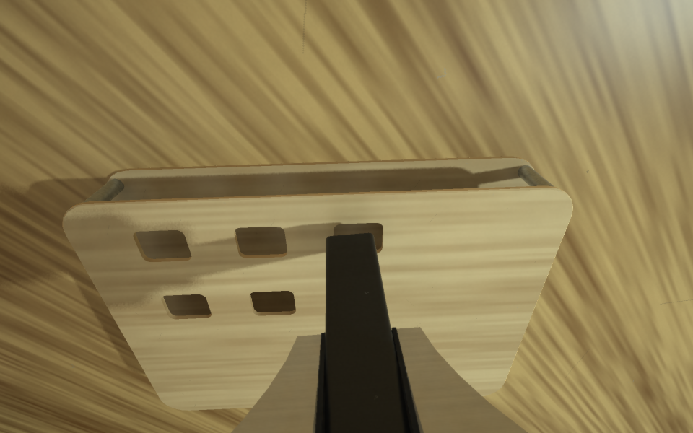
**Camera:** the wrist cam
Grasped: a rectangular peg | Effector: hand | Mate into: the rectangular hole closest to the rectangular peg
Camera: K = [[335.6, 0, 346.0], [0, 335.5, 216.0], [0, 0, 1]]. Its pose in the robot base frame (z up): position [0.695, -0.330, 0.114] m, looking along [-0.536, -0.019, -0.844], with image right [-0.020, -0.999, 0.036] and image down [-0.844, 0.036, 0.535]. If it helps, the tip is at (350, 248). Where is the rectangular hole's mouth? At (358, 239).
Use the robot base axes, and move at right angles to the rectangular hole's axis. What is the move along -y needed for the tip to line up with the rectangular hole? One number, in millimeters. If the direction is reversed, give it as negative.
+3

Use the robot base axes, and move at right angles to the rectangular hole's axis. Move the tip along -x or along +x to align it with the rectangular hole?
-x

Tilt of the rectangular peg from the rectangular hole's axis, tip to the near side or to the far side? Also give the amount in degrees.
2 degrees to the near side

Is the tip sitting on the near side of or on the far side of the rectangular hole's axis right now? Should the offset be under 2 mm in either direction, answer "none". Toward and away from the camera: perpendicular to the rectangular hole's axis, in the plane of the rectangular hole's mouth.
near side

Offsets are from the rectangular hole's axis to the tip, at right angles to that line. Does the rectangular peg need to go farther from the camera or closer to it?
Farther from the camera, by 3 mm.

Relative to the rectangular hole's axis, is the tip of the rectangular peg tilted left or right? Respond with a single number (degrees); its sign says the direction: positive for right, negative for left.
-1

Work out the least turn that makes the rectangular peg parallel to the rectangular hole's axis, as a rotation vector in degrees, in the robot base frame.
[-1, 2, 0]

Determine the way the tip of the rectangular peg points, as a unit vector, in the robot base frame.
[0.04, 0.01, -1.00]

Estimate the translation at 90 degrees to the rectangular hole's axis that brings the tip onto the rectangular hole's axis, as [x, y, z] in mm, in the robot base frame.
[-2.6, -2.9, 0.0]

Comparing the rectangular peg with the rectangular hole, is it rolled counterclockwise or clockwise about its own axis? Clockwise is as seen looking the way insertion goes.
counterclockwise

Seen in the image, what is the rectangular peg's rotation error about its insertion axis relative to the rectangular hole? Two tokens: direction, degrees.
anticlockwise 3
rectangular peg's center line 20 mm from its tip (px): (355, 299)
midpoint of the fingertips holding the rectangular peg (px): (359, 341)
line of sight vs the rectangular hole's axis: 36 degrees
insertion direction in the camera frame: [-0.04, -0.54, 0.84]
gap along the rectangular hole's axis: 8 mm
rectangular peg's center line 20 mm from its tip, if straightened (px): (354, 296)
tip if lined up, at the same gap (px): (360, 254)
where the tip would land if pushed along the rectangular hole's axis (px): (349, 233)
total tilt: 2 degrees
